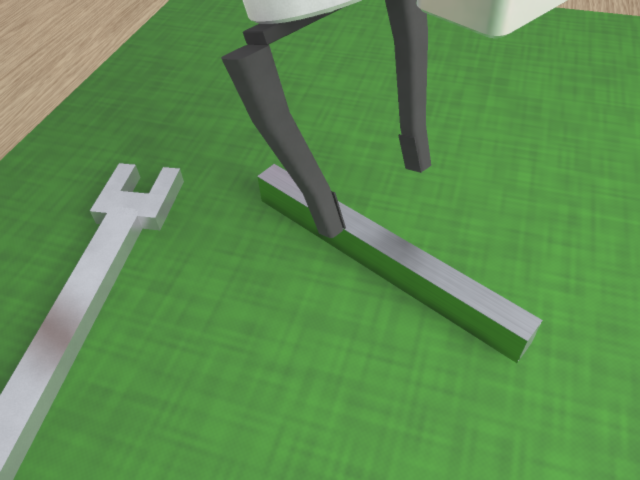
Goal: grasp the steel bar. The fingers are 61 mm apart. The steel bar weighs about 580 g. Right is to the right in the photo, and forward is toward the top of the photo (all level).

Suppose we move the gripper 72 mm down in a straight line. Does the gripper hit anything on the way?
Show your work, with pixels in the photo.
Path of the gripper's tip: [377, 197] to [373, 274]
Height above the table: 52 mm to -20 mm
After 51 mm, a finger hits the table at [329, 281].
Answer: Yes
